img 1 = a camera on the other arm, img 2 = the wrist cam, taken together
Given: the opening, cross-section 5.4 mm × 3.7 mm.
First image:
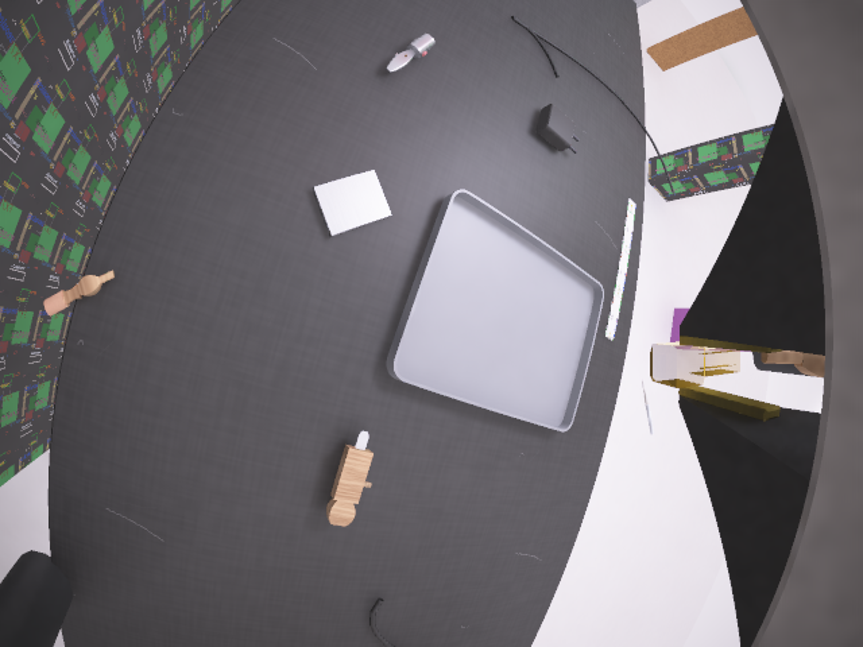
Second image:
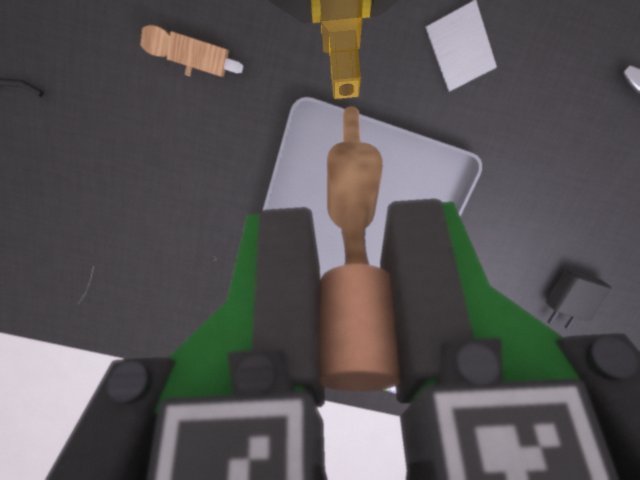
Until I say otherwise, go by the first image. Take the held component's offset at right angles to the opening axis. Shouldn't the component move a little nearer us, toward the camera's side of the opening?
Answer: No
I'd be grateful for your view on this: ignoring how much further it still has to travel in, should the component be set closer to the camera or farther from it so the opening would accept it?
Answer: farther
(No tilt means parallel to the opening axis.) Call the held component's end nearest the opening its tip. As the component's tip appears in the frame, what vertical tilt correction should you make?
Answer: Tip tilted down
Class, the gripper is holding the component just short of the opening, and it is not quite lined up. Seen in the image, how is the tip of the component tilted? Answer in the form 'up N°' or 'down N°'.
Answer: up 8°
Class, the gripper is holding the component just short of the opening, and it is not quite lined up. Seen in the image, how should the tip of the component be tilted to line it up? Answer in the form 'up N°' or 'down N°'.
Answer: down 8°
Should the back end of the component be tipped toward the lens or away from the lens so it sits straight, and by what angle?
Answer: Away from the lens, 24°
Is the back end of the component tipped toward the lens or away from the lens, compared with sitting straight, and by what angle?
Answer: Toward the lens, 24°
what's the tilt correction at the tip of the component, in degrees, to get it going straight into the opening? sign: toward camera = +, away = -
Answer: +24°
